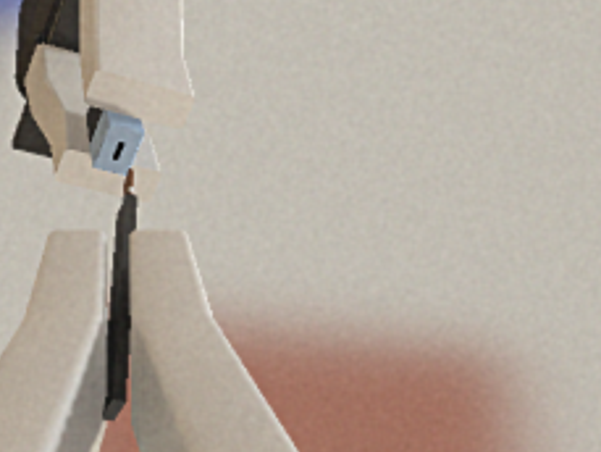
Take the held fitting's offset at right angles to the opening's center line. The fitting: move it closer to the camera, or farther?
Farther

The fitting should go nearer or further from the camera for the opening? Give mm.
Further, 9.9 mm.

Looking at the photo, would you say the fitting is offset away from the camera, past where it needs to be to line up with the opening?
No

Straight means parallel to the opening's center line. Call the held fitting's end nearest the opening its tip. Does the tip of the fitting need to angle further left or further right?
Further left

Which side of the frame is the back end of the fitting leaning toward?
Left

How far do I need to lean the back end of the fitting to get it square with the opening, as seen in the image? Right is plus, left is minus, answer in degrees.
12°

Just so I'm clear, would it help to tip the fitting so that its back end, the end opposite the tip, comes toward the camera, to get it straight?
Yes
